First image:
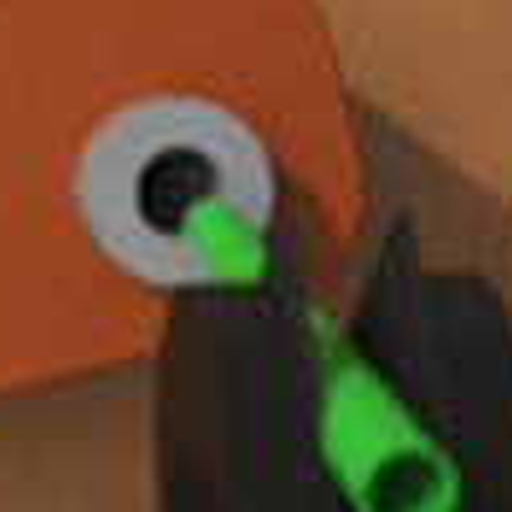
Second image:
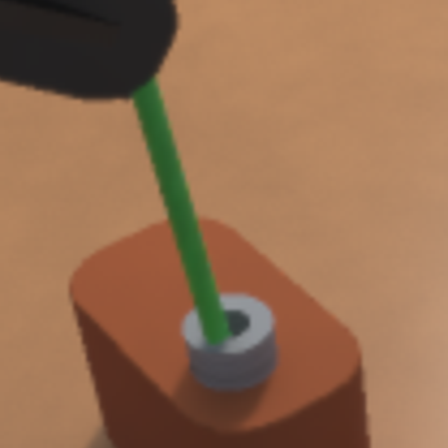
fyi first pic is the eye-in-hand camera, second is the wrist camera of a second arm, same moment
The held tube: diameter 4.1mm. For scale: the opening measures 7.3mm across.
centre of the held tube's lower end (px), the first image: (211, 225)
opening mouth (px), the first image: (180, 192)
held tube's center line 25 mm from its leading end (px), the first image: (252, 280)
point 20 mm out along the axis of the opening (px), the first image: (233, 209)
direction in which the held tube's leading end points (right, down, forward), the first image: [0.06, -0.09, 0.99]
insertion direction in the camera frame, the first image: [-0.03, -0.02, 1.00]
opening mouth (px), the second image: (227, 323)
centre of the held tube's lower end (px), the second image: (217, 335)
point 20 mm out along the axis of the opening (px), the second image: (210, 221)
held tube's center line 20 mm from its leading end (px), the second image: (186, 230)
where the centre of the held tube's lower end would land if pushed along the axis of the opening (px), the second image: (217, 337)
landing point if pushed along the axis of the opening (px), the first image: (210, 225)
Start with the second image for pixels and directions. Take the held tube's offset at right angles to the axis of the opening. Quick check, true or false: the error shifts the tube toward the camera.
True
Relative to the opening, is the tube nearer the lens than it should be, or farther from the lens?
Nearer
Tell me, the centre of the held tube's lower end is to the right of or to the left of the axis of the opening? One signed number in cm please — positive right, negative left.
-0.20
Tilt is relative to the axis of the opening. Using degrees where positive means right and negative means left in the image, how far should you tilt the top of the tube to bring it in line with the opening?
5°
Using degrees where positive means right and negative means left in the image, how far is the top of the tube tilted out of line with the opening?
-5°
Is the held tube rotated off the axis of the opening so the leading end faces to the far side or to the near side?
near side
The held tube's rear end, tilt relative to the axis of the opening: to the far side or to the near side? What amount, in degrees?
4 degrees to the far side
